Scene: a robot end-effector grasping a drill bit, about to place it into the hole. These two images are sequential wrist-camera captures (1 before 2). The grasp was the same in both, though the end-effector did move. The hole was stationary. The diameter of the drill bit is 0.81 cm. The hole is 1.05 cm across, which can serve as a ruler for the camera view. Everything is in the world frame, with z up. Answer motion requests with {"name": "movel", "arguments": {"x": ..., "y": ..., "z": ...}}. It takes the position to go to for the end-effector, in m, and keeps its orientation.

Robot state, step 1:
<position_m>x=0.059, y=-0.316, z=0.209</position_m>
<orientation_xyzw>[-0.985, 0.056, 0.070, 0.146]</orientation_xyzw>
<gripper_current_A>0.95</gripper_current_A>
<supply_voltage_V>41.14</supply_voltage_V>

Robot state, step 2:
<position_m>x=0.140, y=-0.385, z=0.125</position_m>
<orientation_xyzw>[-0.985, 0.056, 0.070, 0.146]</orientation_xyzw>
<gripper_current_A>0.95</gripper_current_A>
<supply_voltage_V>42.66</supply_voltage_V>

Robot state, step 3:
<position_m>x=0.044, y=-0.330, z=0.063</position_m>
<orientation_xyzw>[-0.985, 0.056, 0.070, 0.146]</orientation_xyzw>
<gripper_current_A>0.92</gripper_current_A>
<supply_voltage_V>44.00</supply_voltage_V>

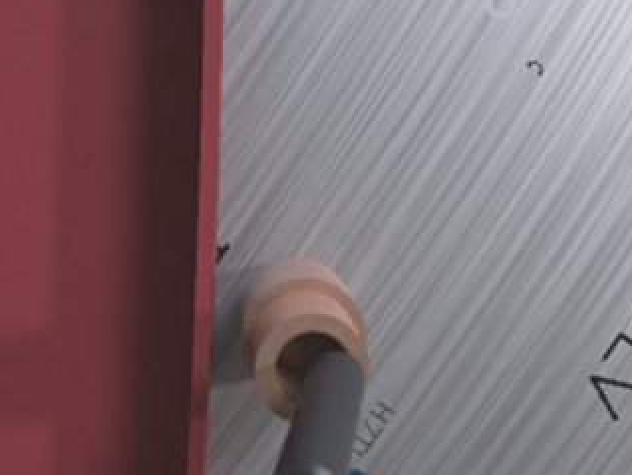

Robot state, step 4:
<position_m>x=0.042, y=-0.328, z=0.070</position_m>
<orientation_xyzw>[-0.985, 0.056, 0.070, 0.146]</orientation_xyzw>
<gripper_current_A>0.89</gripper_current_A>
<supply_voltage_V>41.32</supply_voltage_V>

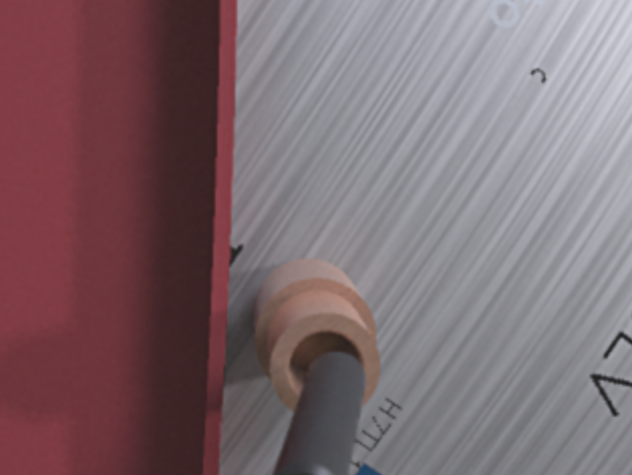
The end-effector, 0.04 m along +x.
{"name": "movel", "arguments": {"x": 0.082, "y": -0.328, "z": 0.070}}
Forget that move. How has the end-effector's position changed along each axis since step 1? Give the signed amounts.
x=-0.017, y=-0.012, z=-0.139
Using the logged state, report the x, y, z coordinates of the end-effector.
x=0.042, y=-0.328, z=0.070
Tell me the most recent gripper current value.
0.89 A
